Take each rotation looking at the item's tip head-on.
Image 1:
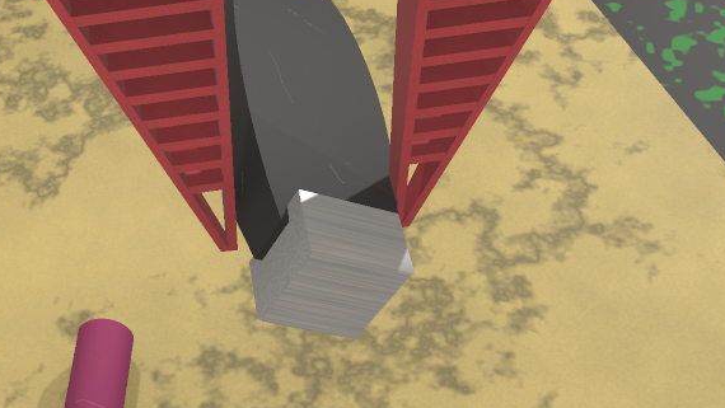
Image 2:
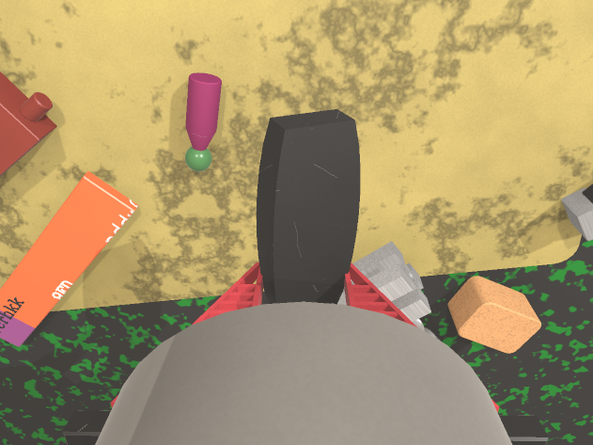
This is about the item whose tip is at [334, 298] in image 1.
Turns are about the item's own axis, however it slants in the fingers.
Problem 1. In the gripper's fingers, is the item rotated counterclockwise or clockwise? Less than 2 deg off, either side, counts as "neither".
clockwise

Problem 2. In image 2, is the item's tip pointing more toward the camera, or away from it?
away
